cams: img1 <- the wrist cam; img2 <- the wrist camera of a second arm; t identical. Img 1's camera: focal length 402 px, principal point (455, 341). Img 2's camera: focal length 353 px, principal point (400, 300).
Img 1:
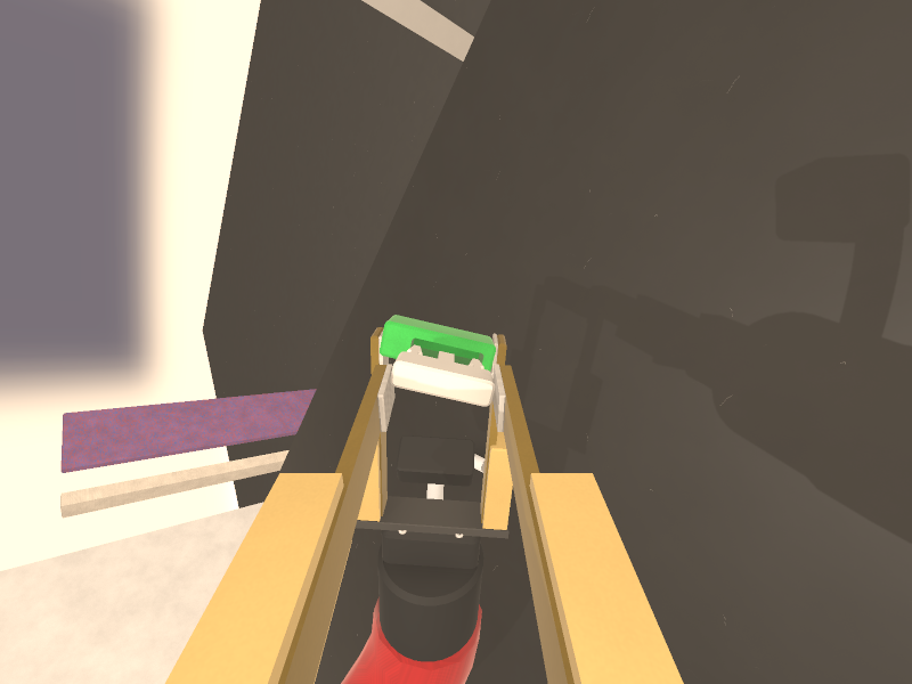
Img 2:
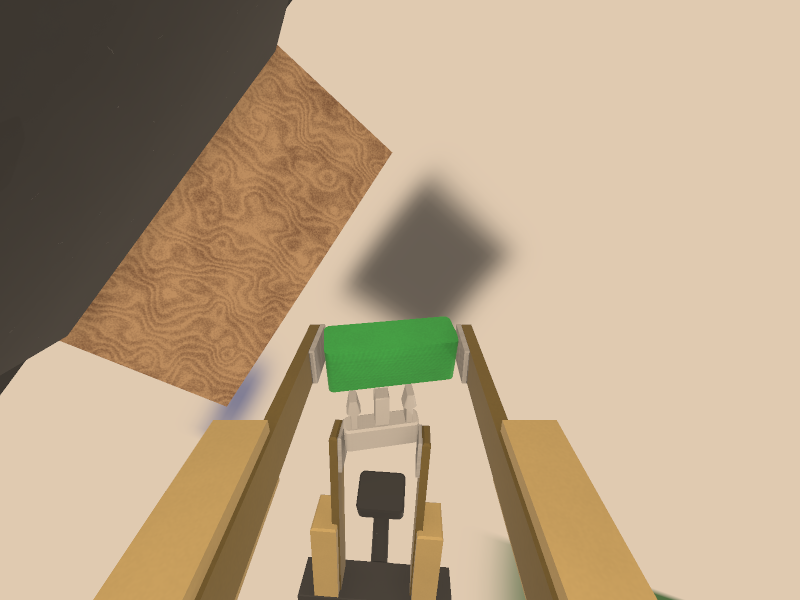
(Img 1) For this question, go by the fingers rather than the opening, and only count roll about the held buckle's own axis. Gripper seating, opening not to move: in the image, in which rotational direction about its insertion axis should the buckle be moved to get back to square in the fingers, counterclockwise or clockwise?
Counterclockwise
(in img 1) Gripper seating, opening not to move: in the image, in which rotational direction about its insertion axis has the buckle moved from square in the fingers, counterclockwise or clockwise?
Clockwise
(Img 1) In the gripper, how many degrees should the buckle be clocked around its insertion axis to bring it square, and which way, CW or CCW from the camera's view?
13° CCW
